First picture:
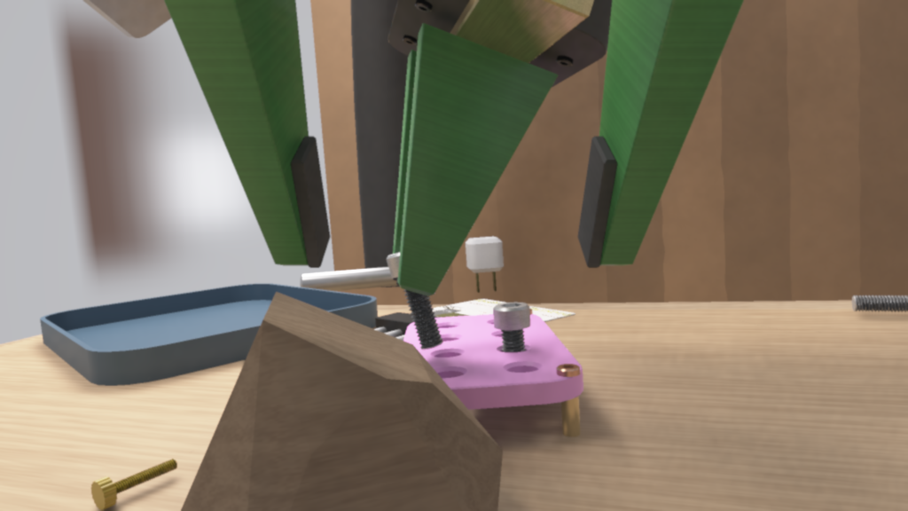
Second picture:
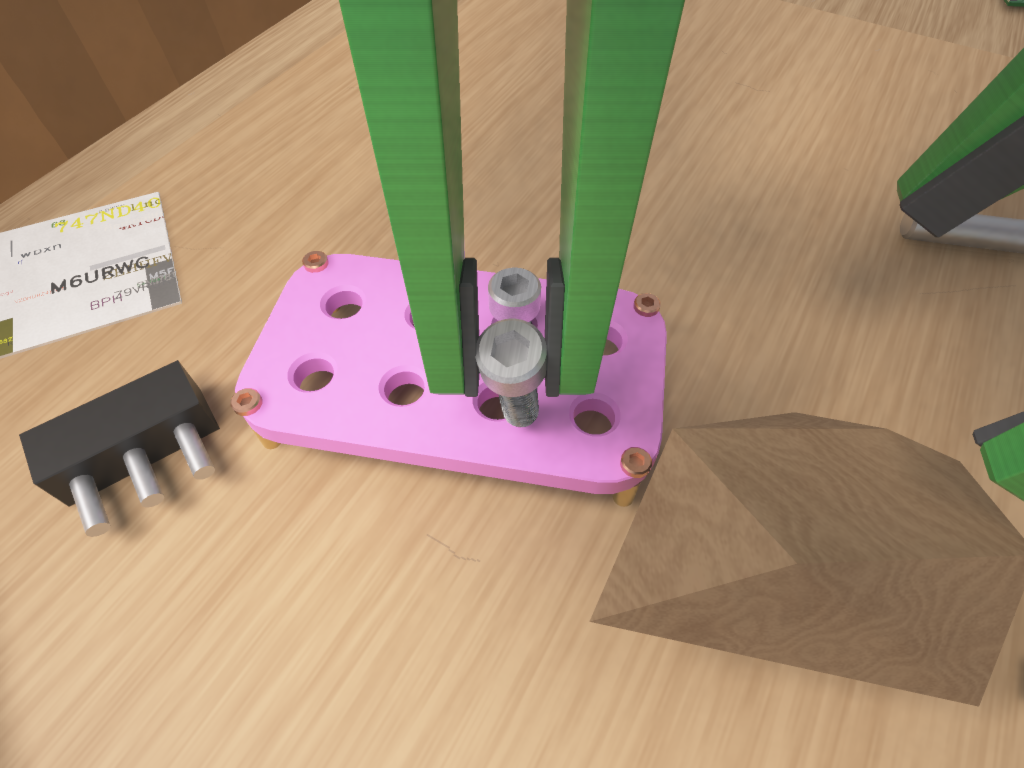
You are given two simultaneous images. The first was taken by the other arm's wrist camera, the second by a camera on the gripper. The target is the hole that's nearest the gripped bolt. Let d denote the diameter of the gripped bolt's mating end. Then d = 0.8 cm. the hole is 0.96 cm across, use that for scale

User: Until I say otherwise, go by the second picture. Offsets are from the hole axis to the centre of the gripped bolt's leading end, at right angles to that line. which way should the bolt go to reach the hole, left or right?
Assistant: left
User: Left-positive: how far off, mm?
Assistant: -5 mm
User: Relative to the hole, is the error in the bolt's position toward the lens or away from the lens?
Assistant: Toward the lens
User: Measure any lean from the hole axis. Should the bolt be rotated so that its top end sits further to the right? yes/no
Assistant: yes
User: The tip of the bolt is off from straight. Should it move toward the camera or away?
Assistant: toward
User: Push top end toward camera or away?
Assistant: away
